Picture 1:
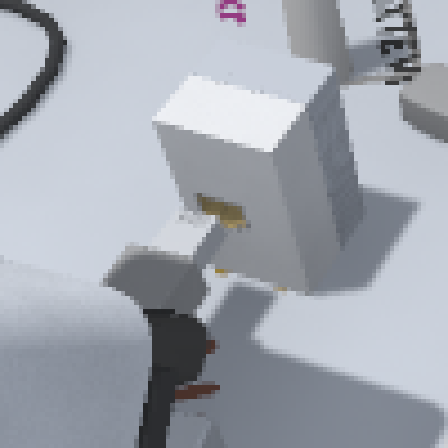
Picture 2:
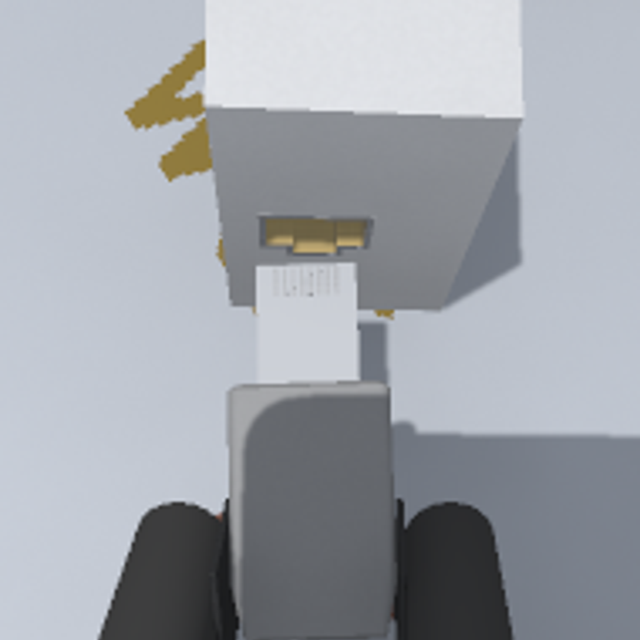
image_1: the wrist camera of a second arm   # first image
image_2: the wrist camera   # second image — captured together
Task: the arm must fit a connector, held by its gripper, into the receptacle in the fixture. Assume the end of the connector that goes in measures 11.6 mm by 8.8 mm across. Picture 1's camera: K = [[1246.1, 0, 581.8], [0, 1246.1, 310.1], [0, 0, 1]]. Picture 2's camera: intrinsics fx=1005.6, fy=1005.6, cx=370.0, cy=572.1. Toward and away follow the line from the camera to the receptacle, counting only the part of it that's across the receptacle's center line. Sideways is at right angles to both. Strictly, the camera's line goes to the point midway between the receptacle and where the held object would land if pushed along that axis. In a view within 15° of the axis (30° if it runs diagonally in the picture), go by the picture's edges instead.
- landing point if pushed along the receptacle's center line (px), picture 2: [307, 224]
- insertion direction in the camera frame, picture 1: [0.35, -0.74, 0.58]
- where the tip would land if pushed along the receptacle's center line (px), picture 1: [216, 204]
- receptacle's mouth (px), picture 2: [315, 232]
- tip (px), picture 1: [202, 221]

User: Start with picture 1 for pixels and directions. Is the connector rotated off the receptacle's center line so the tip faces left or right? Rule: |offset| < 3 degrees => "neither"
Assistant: neither
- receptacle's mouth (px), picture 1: [222, 210]

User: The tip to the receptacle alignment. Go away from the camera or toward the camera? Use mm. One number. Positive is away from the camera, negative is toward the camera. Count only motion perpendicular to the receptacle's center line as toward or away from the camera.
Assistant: 1.0

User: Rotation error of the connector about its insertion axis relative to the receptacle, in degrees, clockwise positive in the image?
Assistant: -5
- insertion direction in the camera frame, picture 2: [-0.01, -0.99, 0.11]
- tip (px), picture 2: [307, 273]
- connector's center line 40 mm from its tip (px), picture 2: [317, 608]
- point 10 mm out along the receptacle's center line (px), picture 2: [316, 311]
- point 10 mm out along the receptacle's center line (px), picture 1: [200, 239]

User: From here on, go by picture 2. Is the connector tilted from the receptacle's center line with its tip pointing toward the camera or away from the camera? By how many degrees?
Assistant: 0 degrees

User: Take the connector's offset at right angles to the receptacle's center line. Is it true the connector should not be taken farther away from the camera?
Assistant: No
